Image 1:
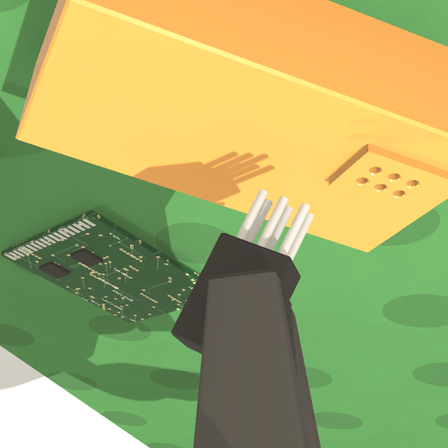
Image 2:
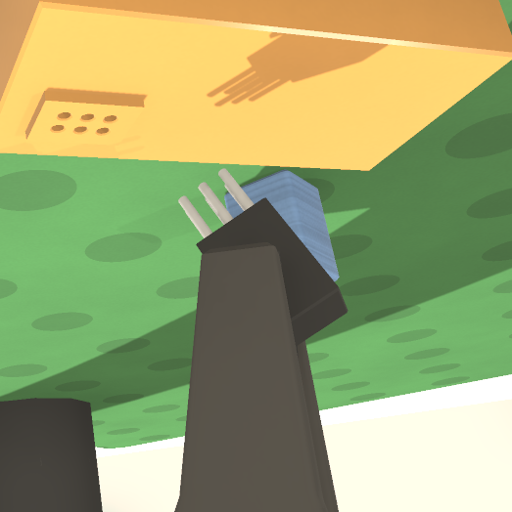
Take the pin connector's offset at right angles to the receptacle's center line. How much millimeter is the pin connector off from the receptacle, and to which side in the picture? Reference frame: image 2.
16.1 mm to the right
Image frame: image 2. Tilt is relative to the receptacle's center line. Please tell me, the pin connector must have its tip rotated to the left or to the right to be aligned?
To the right.
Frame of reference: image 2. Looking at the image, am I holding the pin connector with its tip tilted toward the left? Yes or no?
Yes
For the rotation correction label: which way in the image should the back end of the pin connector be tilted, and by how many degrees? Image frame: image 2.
Left, 21°
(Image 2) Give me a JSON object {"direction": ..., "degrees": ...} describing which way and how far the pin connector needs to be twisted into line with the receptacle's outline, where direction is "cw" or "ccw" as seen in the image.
{"direction": "cw", "degrees": 39}
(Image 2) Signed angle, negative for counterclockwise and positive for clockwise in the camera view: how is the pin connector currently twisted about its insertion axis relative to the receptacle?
-39°
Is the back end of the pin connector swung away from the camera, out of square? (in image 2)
No
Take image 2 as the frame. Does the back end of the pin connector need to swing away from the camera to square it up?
Yes
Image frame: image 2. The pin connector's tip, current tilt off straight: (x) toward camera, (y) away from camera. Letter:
y
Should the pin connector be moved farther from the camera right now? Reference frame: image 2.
No
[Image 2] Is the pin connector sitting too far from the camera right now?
Yes
